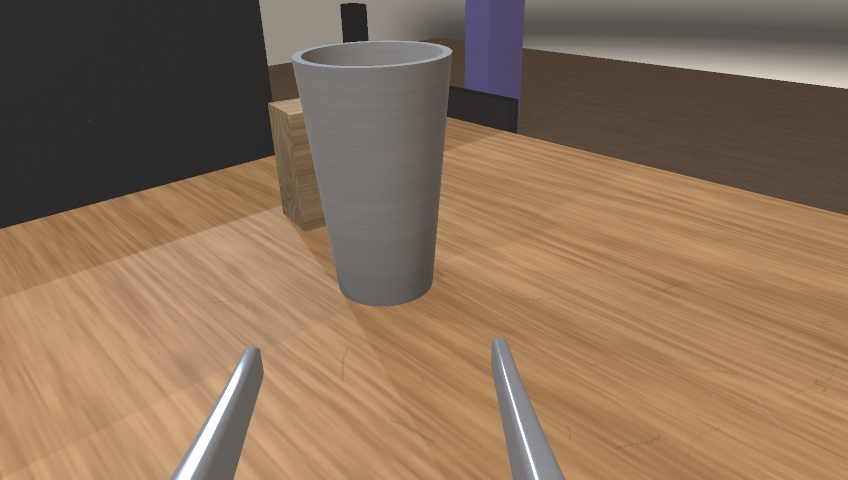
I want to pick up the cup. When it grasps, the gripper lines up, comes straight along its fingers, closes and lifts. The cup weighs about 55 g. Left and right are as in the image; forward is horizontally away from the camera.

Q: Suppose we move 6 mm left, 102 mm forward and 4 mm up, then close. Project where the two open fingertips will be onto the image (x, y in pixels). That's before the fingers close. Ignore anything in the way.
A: (308, 189) and (450, 185)

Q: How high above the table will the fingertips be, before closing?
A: 54 mm

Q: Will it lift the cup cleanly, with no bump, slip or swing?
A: No.

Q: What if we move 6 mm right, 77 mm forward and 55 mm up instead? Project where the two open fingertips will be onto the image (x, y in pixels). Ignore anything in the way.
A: (314, 67) and (490, 62)

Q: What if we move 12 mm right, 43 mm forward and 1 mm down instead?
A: (336, 274) and (517, 267)
